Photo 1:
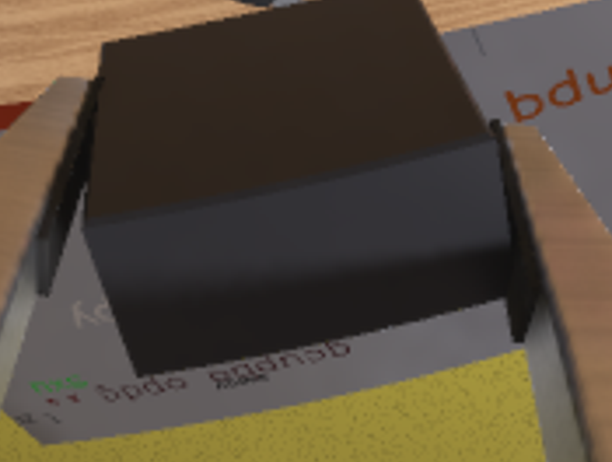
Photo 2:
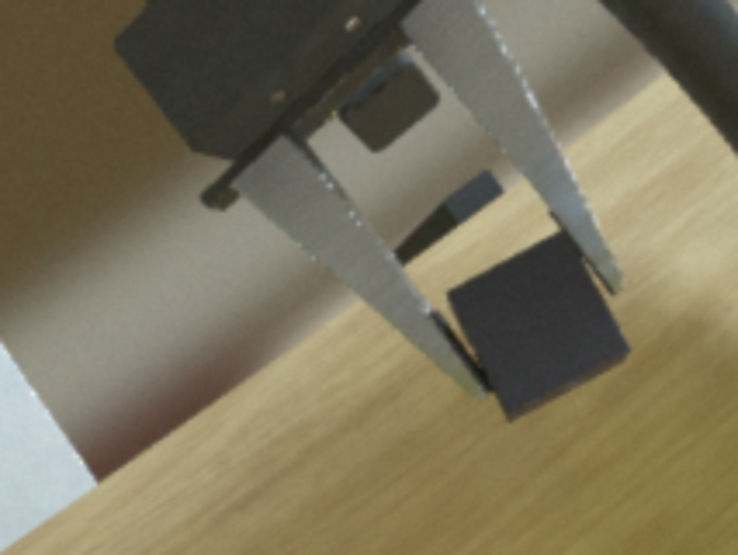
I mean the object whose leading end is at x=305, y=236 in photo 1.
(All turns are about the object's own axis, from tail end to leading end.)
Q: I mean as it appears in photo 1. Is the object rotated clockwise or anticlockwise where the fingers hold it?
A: Anticlockwise
